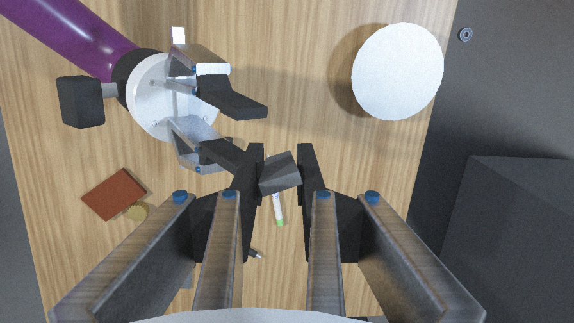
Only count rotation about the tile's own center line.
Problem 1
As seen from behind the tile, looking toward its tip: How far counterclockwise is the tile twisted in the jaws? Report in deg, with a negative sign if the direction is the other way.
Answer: 18

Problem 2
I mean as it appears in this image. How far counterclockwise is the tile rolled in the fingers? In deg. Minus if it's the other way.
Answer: 18

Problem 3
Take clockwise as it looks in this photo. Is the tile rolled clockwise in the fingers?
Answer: No
